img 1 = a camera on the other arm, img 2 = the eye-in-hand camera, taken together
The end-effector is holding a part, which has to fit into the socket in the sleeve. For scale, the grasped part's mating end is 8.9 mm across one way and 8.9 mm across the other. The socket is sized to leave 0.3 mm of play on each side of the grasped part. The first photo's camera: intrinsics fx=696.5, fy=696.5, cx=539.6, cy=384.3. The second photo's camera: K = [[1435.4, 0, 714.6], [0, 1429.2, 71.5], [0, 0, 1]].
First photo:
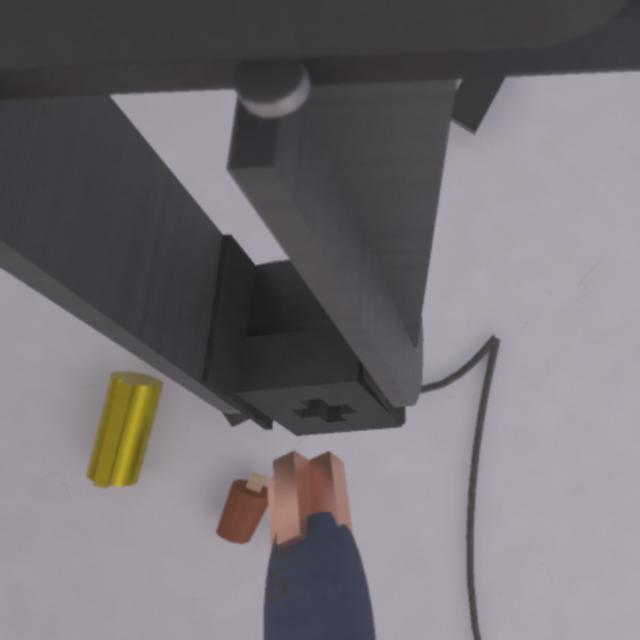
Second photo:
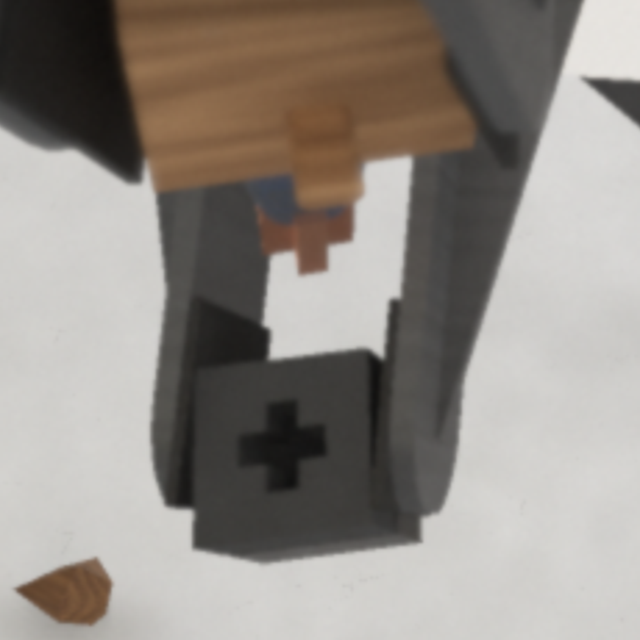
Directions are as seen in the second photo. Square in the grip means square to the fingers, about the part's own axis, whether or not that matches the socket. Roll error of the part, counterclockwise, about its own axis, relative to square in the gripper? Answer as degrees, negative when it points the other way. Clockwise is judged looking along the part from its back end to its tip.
+15.6
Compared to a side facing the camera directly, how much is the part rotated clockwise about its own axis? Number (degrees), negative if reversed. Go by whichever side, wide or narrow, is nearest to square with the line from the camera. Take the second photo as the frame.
-5.8
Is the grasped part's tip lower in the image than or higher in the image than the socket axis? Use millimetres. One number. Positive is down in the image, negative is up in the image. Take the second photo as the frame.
-18.7
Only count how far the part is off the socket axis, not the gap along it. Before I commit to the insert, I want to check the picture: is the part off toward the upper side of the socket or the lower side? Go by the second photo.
It's off toward the upper side in the picture.
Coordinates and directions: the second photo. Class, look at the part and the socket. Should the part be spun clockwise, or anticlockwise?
clockwise
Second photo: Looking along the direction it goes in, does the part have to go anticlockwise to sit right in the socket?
No
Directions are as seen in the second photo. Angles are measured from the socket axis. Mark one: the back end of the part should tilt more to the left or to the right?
left
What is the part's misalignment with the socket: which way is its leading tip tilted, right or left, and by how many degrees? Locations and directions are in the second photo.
Left, 14.6 degrees
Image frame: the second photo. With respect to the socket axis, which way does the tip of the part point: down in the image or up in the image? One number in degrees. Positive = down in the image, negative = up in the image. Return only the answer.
+11.4
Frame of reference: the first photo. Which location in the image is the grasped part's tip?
[305, 468]
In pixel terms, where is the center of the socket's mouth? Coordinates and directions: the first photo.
[324, 411]
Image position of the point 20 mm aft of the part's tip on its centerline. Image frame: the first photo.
[319, 625]
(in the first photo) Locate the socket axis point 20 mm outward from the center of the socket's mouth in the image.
[309, 538]
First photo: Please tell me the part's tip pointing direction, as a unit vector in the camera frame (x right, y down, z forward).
[-0.27, -0.77, 0.58]
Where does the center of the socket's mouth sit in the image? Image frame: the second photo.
[281, 445]
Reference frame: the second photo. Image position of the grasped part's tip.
[307, 236]
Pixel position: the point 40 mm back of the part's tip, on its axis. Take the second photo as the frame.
[297, 7]
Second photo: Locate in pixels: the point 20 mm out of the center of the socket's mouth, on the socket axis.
[213, 414]
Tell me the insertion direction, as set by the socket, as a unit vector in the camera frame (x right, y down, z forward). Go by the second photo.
[0.04, 0.39, 0.92]
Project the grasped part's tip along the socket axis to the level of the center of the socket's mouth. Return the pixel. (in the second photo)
[349, 275]
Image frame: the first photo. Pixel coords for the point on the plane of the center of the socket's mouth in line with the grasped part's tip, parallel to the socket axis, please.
[318, 357]
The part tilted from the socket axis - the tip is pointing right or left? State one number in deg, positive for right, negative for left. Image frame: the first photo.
-9.6
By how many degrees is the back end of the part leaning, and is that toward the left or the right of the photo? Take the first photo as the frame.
9.6°, toward the right.
